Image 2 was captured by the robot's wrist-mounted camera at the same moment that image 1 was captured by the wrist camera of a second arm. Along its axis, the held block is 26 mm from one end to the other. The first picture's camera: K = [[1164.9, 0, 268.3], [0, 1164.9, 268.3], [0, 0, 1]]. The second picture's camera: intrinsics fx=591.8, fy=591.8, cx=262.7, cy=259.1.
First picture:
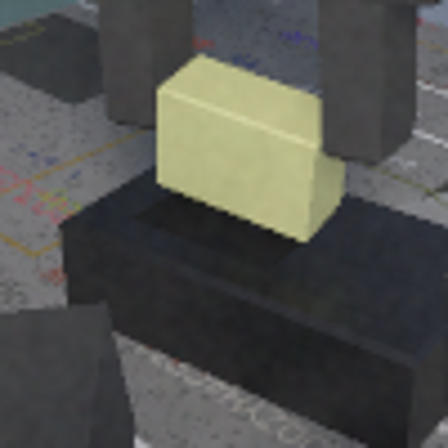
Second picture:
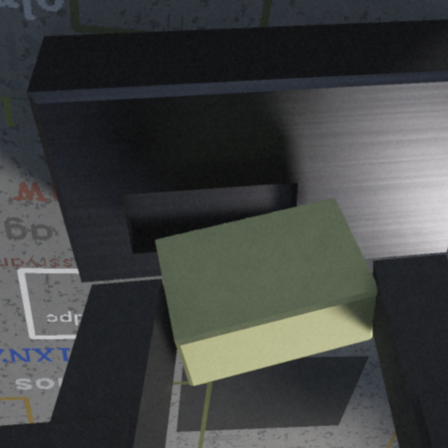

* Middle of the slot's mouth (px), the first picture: [219, 227]
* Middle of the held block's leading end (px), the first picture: [248, 195]
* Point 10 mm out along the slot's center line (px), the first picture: [219, 190]
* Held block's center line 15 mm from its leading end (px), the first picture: [251, 141]
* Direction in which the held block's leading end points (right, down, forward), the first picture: [-0.06, 0.74, 0.67]
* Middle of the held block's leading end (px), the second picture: [249, 242]
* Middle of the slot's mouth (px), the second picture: [212, 219]
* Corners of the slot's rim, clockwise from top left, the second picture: [121, 195], [298, 182], [294, 240], [132, 254]
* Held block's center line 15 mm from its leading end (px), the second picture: [266, 295]
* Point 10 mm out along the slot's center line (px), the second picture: [216, 248]
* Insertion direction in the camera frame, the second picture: [-0.13, -0.69, 0.71]
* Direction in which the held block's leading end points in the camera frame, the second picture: [-0.25, -0.74, 0.62]
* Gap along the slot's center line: 10.5 mm
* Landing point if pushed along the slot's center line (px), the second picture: [243, 212]
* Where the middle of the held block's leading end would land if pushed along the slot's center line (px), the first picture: [248, 234]

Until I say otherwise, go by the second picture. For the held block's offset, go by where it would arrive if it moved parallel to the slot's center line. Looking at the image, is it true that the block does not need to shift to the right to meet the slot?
Yes

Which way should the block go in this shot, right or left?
It should go left.

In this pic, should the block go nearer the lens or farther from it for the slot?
Farther

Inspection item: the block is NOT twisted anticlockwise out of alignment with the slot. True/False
False

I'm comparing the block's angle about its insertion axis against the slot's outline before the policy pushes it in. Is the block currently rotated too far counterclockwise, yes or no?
Yes.

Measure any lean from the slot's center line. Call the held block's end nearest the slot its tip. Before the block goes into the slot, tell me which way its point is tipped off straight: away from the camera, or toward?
Toward

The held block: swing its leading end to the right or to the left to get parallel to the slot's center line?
Right

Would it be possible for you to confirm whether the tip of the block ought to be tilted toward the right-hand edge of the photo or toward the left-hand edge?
It ought to be tilted toward the right-hand edge.
